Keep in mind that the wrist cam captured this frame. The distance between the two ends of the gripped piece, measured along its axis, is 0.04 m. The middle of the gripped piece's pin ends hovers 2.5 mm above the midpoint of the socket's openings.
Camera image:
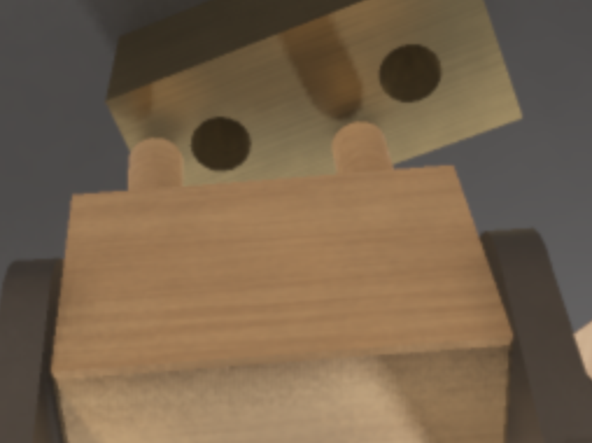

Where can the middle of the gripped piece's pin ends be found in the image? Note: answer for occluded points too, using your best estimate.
[256, 150]
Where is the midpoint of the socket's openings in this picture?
[313, 109]
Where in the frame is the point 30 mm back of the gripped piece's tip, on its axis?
[276, 334]
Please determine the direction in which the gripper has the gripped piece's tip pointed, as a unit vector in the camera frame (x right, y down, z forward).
[-0.03, -0.57, 0.82]
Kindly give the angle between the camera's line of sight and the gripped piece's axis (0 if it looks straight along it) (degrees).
29 degrees
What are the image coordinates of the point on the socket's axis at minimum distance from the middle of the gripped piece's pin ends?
[315, 120]
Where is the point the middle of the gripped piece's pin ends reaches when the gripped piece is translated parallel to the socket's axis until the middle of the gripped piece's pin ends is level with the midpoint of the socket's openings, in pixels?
[256, 139]
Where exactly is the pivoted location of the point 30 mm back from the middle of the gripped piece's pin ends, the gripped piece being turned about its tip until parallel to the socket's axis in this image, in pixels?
[260, 324]
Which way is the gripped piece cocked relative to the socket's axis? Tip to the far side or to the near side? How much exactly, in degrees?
near side, 2 degrees
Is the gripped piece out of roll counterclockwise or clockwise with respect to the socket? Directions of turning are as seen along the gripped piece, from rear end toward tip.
clockwise
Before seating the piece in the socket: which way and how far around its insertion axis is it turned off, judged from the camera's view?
clockwise 19°
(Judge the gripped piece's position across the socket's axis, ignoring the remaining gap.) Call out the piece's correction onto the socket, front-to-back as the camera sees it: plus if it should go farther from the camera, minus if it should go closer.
-2.8 mm
